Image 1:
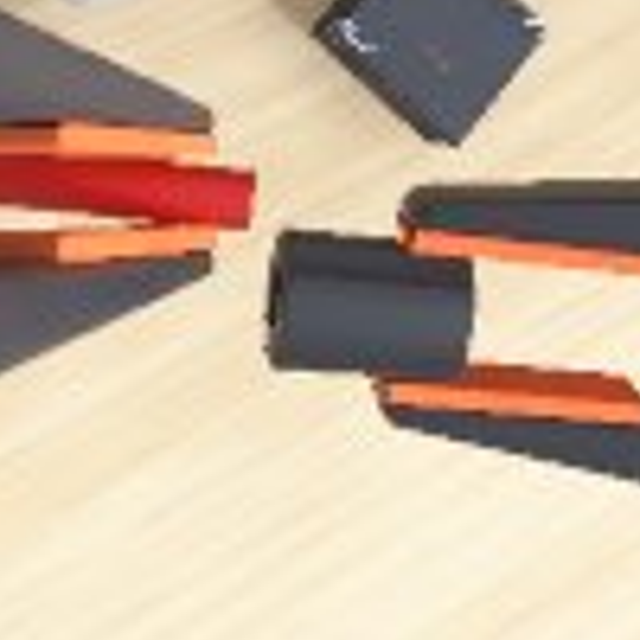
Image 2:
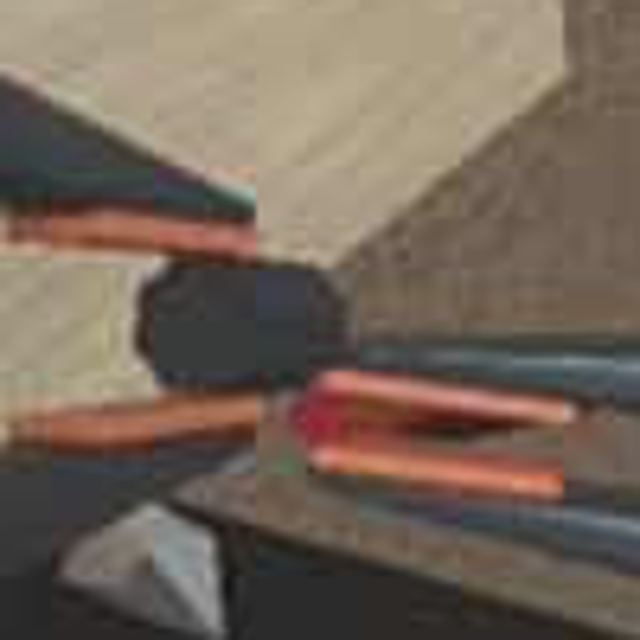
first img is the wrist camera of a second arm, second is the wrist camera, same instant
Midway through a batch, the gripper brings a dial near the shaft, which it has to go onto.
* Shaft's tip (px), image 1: [250, 201]
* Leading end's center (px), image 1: [274, 297]
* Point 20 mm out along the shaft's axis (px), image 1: [434, 220]
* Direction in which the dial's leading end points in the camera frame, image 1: [-0.96, -0.10, -0.25]
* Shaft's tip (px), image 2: [312, 415]
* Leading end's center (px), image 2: [289, 324]
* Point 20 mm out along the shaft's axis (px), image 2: [228, 427]
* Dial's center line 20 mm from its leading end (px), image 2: [198, 325]
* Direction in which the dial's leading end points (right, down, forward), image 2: [0.32, 0.00, 0.95]
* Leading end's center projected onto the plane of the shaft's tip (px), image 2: [305, 324]
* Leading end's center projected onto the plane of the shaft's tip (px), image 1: [236, 293]
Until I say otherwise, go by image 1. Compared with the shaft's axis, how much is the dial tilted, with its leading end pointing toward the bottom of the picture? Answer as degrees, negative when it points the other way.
0
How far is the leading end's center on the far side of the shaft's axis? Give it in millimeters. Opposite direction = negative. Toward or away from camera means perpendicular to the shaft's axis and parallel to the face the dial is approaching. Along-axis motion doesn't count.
3.7
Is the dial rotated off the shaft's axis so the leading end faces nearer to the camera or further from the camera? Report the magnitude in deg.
Nearer, 1°
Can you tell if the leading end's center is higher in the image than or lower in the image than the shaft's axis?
Lower
